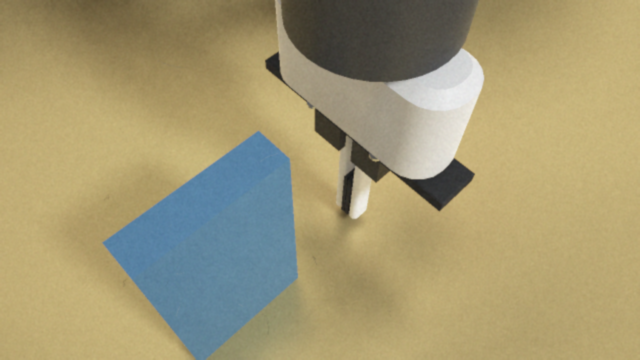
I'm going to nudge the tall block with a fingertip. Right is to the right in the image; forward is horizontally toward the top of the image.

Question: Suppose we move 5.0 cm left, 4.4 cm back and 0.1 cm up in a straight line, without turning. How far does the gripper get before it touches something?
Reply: About 3.1 cm
